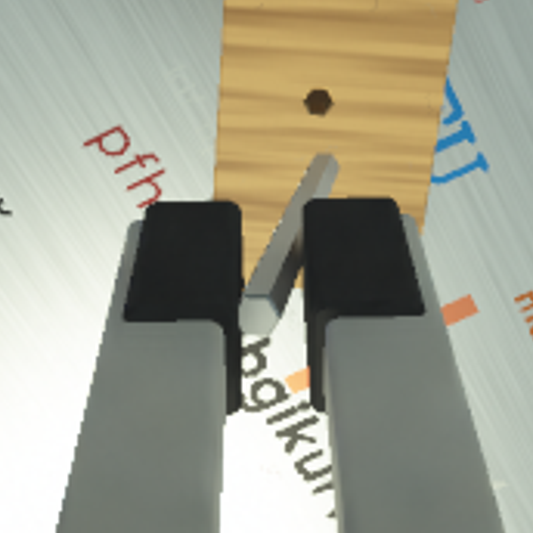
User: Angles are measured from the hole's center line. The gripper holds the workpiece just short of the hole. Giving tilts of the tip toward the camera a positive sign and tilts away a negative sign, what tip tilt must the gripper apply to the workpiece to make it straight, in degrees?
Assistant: +10.1°

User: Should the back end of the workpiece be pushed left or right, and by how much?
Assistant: Right, 7.4°

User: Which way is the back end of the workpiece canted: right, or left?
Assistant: It's canted left.

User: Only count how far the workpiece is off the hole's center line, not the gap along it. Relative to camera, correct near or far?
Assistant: Far

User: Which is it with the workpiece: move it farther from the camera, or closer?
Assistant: Move it farther from the camera, 2.1 mm.
